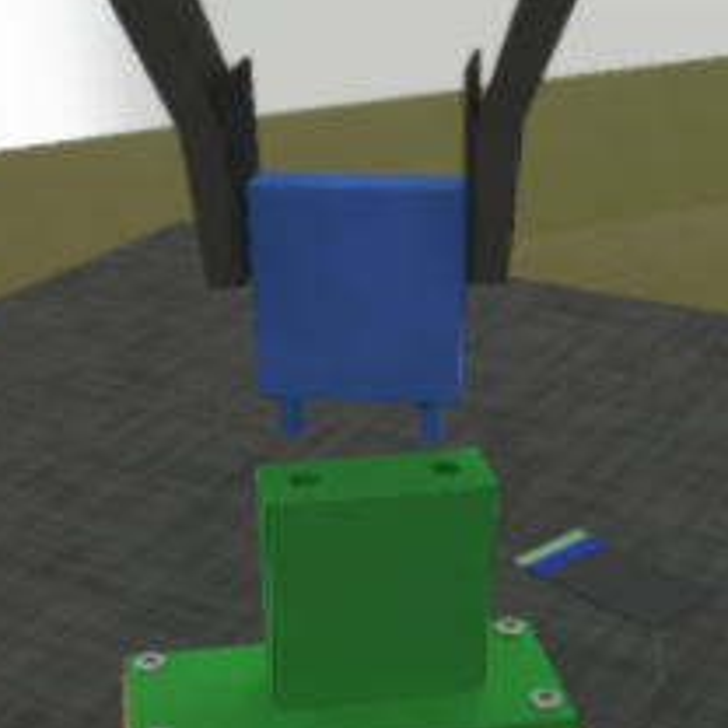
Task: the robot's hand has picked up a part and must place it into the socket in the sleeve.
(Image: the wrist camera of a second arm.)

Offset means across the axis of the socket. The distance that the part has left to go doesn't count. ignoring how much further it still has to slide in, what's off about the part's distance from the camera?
it's too far
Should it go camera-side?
Yes.
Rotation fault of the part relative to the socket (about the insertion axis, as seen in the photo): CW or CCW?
CW
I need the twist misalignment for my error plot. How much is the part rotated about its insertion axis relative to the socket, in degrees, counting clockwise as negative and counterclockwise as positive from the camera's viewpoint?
-17.6°
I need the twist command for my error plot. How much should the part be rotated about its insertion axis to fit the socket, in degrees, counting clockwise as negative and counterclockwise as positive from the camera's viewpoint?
17.6°
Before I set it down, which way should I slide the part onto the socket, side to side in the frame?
Right
